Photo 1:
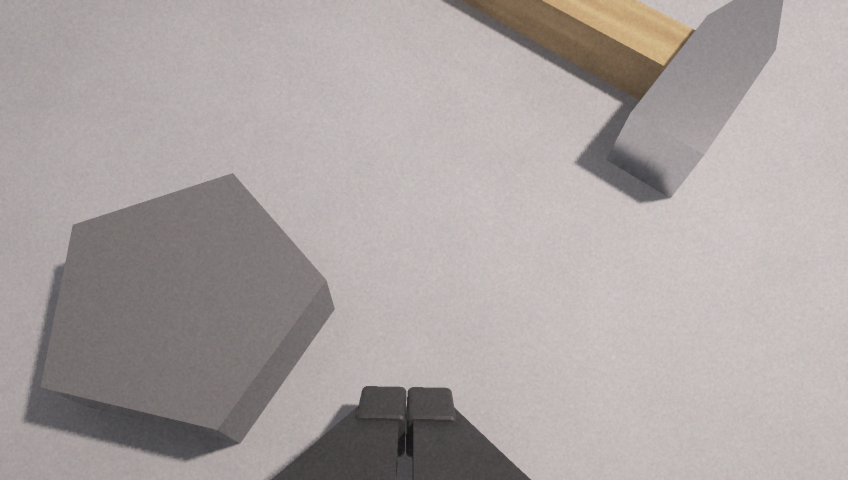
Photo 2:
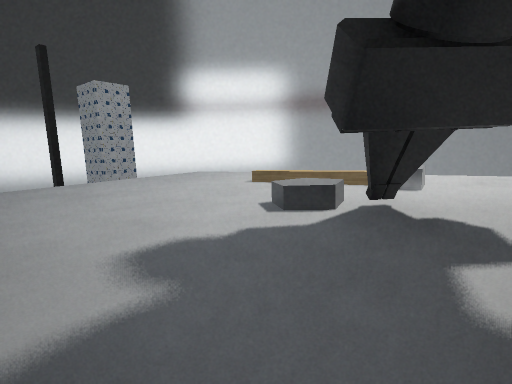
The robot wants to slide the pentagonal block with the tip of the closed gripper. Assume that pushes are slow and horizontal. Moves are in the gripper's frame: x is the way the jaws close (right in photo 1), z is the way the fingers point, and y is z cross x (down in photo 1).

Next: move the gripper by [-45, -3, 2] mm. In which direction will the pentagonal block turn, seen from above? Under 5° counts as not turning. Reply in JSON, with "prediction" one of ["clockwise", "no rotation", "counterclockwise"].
{"prediction": "clockwise"}

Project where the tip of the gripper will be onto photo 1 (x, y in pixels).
[210, 383]

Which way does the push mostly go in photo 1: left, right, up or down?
left

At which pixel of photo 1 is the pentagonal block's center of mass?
[193, 306]

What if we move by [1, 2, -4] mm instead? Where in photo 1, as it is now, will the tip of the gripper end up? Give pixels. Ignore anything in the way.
[412, 421]
